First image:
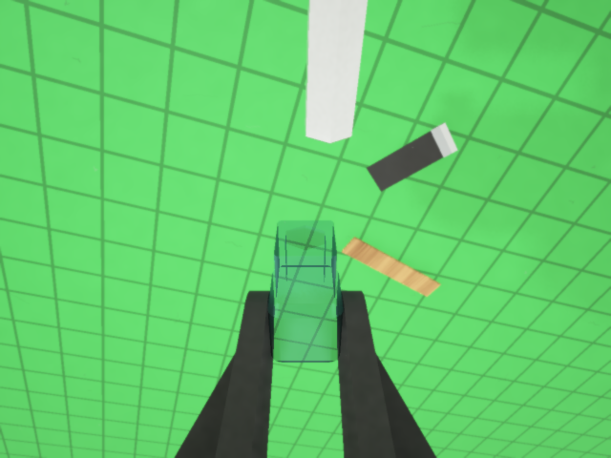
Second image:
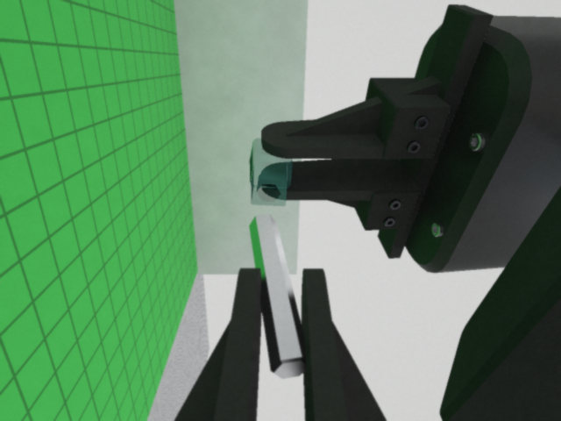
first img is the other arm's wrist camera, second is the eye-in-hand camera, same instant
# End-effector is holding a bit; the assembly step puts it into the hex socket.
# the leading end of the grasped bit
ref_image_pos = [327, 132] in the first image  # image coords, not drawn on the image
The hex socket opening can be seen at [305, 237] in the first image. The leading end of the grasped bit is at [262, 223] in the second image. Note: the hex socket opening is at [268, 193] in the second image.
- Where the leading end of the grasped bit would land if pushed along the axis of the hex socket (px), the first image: [324, 234]
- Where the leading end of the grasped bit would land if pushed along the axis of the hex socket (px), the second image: [266, 184]
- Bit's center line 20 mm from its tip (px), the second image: [274, 283]

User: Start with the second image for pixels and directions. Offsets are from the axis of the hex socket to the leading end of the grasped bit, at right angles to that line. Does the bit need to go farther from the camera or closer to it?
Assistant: Farther from the camera, by 3 mm.
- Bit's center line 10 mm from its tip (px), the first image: [332, 59]

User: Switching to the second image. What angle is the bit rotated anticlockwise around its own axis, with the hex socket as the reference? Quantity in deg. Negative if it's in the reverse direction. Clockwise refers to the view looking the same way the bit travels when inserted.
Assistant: 3

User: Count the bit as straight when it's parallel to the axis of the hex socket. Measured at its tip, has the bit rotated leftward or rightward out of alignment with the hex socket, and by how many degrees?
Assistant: Leftward, 11°

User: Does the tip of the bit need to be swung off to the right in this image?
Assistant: Yes.

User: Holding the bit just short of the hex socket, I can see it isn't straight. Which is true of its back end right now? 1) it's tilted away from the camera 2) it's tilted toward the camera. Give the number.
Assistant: 2

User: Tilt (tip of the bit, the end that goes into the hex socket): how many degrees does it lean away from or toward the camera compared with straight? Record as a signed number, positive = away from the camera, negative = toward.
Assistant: 2°
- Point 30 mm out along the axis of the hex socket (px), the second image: [261, 269]
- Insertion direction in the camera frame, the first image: [0.00, 0.85, 0.53]

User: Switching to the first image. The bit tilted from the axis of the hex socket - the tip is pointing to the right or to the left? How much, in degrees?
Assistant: 2° left

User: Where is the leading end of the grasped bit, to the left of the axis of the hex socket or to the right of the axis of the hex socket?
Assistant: Right

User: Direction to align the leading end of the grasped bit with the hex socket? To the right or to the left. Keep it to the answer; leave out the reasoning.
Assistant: Left
